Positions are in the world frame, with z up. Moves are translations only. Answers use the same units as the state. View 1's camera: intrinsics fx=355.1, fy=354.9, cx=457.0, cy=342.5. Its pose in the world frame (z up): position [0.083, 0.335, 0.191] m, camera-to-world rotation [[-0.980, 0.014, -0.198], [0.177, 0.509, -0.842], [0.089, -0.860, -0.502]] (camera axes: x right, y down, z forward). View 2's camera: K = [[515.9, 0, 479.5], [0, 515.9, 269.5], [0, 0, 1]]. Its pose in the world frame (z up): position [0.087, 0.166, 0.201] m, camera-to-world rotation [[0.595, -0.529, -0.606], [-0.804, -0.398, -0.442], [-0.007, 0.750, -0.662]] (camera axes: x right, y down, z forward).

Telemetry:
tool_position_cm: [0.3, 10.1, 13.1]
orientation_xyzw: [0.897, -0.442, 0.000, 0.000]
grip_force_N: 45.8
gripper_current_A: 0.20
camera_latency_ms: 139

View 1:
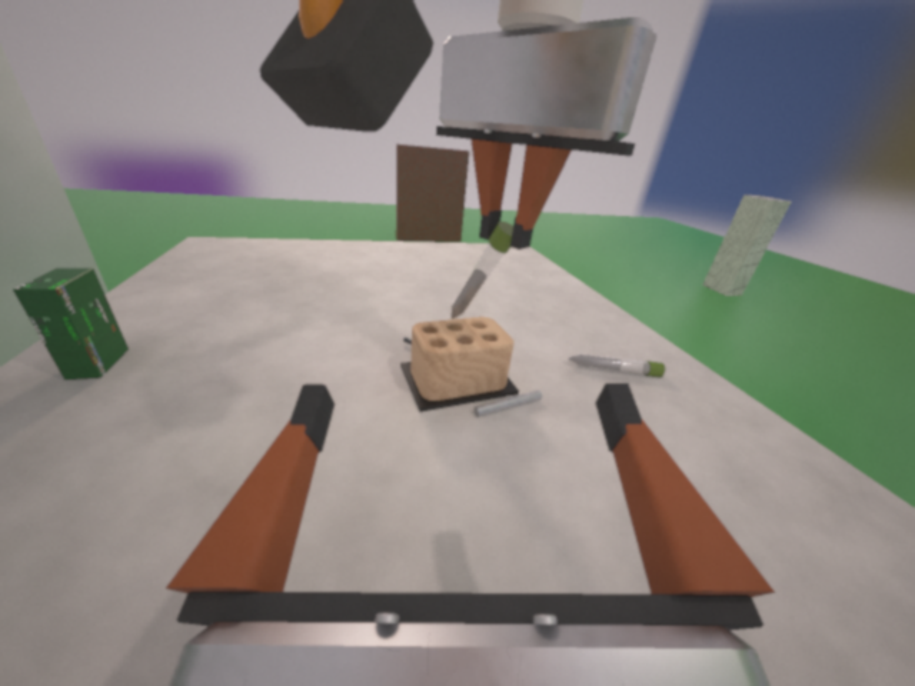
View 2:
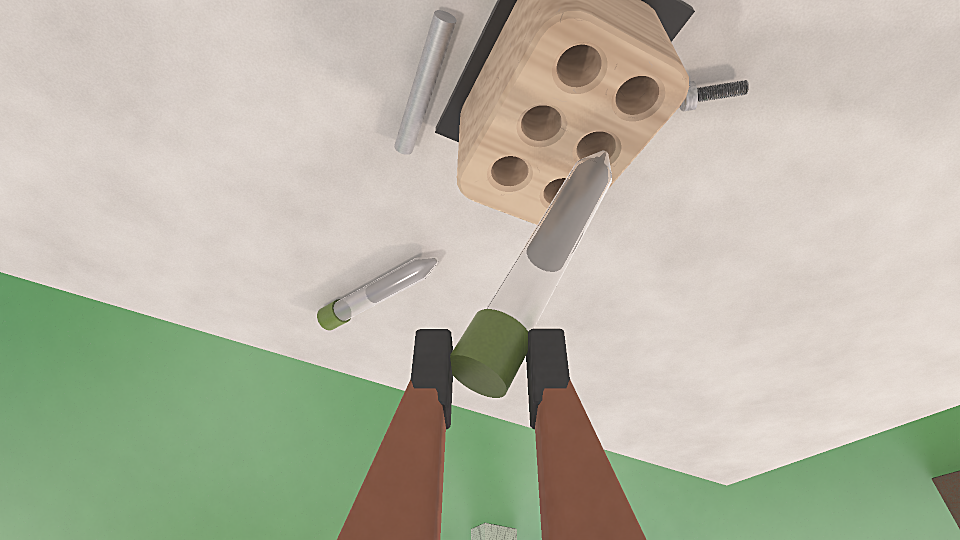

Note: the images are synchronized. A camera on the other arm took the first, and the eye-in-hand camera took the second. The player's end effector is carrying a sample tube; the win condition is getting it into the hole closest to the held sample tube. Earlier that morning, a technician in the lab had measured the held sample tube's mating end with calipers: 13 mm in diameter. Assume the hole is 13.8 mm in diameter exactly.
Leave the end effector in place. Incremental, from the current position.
[0.0, 0.0, 0.0]
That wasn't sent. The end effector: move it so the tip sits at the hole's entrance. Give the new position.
[-0.1, 9.8, 12.2]
